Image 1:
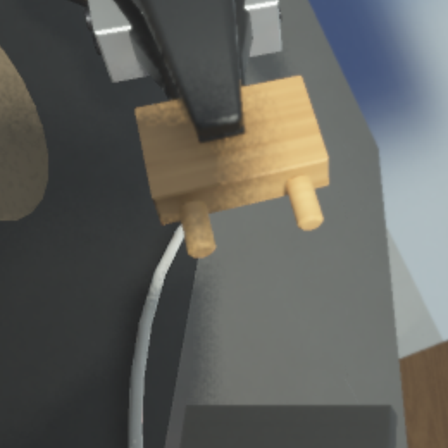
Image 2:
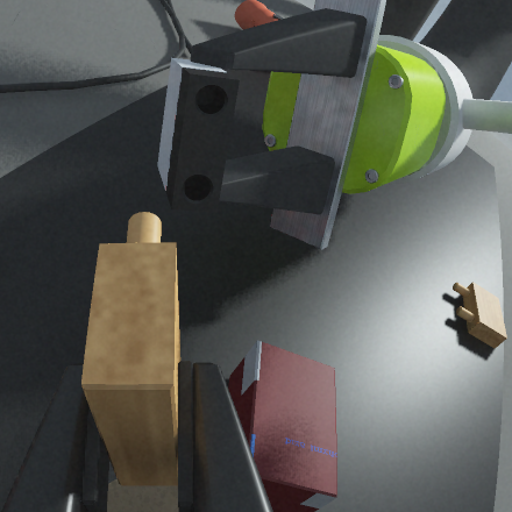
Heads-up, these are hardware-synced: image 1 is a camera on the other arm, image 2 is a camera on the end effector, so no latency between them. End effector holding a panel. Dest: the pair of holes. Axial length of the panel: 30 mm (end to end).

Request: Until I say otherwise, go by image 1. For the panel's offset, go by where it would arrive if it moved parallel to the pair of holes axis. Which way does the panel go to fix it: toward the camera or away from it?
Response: Toward the camera, 14.8 mm.

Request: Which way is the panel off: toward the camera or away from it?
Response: Away from the camera, 14.8 mm.

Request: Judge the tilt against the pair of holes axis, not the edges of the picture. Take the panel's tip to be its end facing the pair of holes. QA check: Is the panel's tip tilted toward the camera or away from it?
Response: The tip is tilted 10° toward the camera.

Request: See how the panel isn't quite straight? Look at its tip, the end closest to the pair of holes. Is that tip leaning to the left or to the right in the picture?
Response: Right

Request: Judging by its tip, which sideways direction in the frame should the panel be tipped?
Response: Left

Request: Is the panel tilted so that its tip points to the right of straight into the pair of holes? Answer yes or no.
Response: yes

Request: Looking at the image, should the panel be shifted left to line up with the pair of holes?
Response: No

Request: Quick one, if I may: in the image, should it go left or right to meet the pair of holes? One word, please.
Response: right

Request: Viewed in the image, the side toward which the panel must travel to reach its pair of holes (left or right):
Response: Right
